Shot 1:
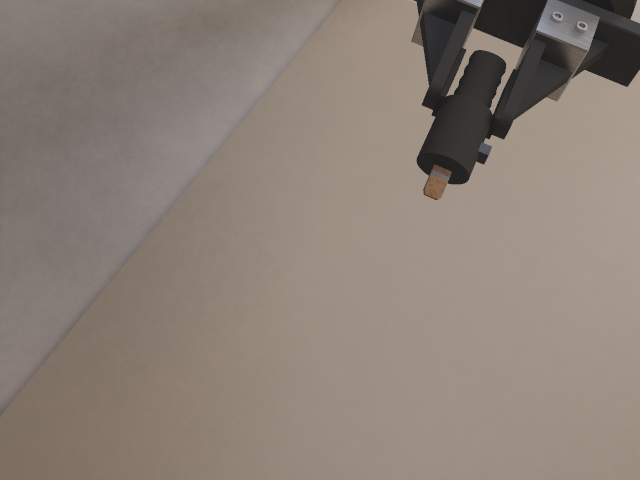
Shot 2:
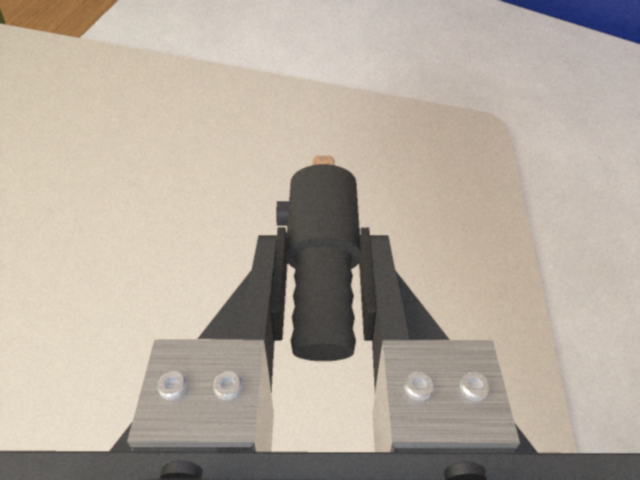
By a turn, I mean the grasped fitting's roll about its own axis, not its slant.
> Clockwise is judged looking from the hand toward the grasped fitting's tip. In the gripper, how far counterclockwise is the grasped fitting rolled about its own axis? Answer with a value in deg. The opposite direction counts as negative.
0

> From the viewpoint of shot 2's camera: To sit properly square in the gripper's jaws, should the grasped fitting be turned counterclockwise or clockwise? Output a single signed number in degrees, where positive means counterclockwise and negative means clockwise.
0

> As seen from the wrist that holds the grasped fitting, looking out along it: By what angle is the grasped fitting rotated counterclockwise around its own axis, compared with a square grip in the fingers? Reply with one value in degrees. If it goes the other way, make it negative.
0
